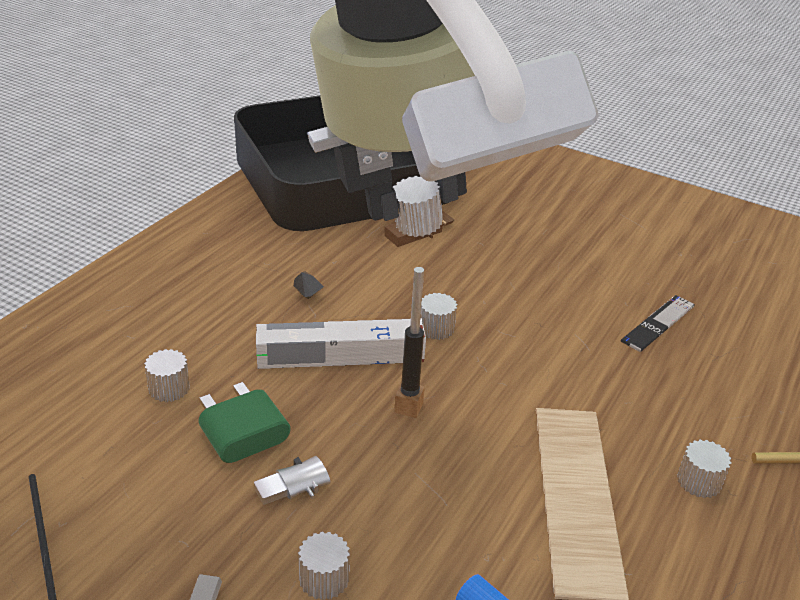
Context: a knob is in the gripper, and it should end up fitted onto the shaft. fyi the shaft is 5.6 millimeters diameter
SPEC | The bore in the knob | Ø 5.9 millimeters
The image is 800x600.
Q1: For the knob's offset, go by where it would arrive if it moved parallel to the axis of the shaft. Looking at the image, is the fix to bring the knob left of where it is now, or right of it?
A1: The fix is to bring it right.
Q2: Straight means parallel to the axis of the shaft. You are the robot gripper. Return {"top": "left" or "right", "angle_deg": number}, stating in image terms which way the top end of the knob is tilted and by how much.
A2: {"top": "left", "angle_deg": 9}
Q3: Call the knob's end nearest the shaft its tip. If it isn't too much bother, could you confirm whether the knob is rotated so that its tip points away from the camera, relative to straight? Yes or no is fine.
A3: Yes
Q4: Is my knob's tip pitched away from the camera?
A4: Yes.
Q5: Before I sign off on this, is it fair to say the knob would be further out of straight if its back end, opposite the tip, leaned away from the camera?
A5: No
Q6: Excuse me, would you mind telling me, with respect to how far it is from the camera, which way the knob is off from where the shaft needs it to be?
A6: Too far from the camera
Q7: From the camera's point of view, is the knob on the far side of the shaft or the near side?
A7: The far side
